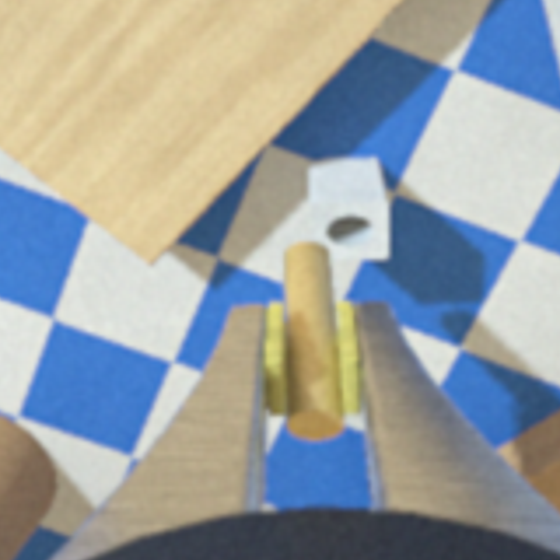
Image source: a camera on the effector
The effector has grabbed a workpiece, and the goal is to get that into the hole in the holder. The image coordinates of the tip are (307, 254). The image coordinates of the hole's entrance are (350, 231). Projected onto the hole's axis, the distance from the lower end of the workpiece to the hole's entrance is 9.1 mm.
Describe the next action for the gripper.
Swing the workpiece's rear end 8 deg nearer to the camera, pivoting on its tip. Move the workpiece 0.0083 m to the right. Then push it straight in.
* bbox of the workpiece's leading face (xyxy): [284, 241, 330, 267]
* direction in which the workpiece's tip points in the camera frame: [0.03, -0.46, 0.89]
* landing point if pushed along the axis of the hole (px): (306, 231)
